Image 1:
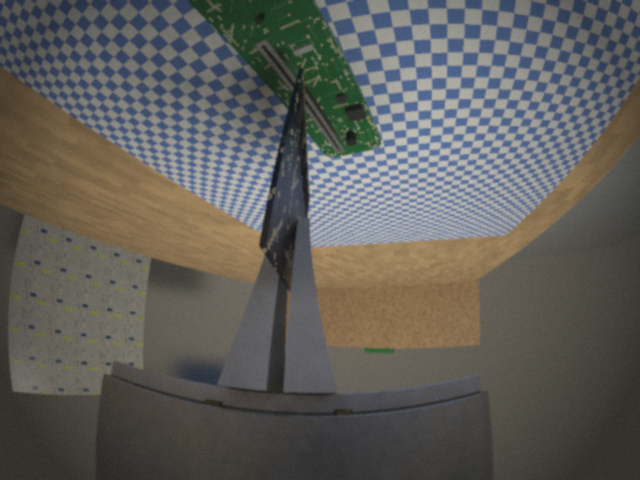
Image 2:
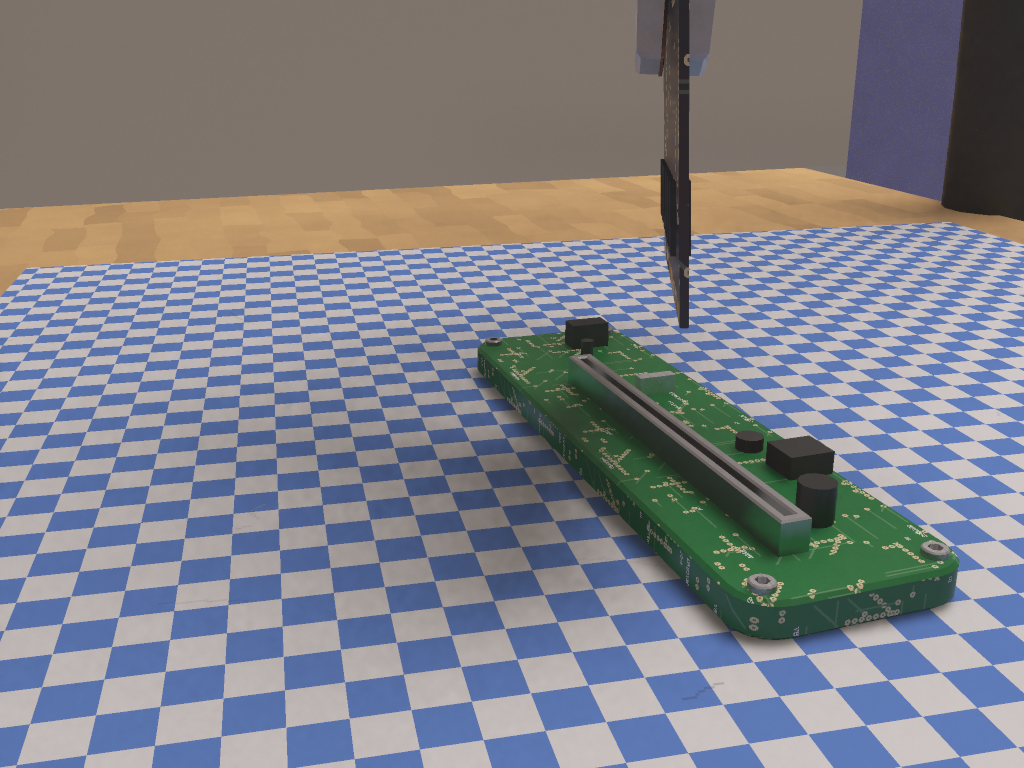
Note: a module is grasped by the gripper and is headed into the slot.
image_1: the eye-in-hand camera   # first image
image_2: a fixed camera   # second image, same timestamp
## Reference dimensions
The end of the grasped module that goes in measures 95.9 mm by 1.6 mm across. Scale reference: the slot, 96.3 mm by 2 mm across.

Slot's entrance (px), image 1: [309, 107]
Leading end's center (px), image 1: [306, 149]
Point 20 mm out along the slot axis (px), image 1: [307, 132]
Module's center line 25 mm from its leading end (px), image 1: [300, 189]
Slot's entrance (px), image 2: [667, 420]
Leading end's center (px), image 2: [674, 281]
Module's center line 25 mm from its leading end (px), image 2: [673, 160]
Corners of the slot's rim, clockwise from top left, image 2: [582, 359], [589, 358], [788, 508], [778, 509]
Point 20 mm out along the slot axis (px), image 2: [671, 333]
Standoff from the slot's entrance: 31.3 mm
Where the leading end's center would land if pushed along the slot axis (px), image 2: [667, 420]
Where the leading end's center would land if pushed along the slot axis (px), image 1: [309, 107]
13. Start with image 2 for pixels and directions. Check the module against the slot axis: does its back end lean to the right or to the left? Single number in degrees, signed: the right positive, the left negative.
-3
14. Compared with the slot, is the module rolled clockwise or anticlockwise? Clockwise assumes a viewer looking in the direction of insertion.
Clockwise
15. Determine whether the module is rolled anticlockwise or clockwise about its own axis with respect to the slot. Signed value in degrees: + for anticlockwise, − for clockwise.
-25
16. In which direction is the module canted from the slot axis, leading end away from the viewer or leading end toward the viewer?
Toward
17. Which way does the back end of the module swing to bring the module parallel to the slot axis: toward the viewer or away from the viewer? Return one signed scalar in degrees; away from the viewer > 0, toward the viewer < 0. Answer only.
-4
